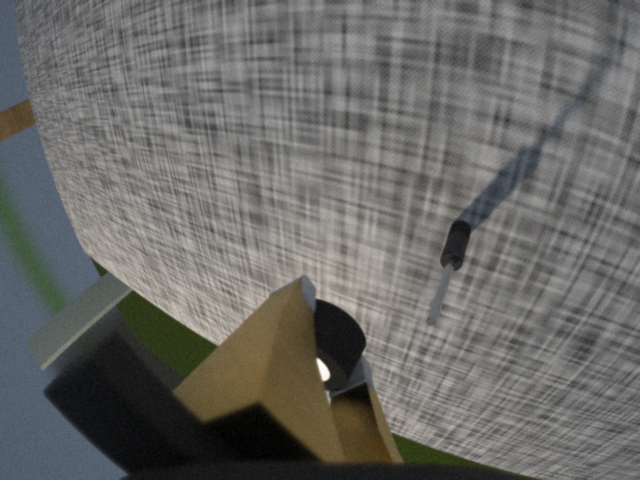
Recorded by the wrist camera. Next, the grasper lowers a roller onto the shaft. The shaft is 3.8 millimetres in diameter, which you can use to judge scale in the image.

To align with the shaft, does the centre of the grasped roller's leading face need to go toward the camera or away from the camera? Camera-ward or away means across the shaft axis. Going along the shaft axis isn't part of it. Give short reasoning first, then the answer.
Leading end at [326, 327], shaft at [430, 323]
Gap along the axis ≈ 16.1 mm
Pushed straight on, it lands at [346, 298]
Its miss has a component of 15.9 px away from the camera
Scale that way ≈ 1.8 px/mm
Offset = 15.9 / 1.8 = 8.8 mm
Answer: toward

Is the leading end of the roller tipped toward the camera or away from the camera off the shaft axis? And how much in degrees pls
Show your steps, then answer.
If it were straight, the roller would be seen about 57° from end-on
It's seen about 58° from end-on
Its tail end leans 58 - 57 = 1° away from the camera, so its leading end points toward the camera
Answer: toward, 1°

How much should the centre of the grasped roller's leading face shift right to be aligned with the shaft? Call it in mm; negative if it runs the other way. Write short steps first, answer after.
Leading end at [326, 327], shaft at [430, 323]
Gap along the axis ≈ 16.1 mm
Pushed straight on, it lands at [346, 298]
Its miss has a component of 86.3 px left
Scale that way ≈ 2.71 px/mm
Offset = 86.3 / 2.71 = 31.8 mm
Answer: 31.8

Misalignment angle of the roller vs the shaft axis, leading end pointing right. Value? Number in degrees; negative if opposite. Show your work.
Leading end at [326, 327]
10 mm back along its center line: [313, 349]
If it were straight, that would be at [312, 348]
The difference has a component of 1.1 px right
At about 2.97 px/mm, that's 1.1 / 2.97 = 0.4 mm
Its tail end leans asin(0.4 / 10) = 2° that way, so its leading end points left
Answer: -2
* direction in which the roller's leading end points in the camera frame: [0.45, -0.58, 0.68]
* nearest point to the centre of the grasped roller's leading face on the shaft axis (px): [417, 357]
